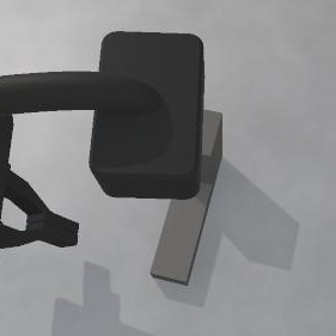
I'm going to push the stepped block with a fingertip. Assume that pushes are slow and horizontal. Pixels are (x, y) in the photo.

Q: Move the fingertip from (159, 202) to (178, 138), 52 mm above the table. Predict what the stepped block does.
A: It slides, and turns clockwise by about 15° (seen from above).
